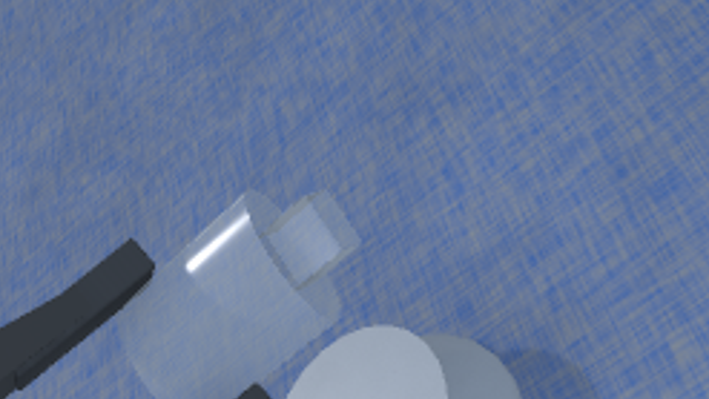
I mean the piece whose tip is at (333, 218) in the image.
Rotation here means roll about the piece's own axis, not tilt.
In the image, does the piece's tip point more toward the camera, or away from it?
Toward
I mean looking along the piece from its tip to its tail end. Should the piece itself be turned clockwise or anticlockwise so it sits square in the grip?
Anticlockwise
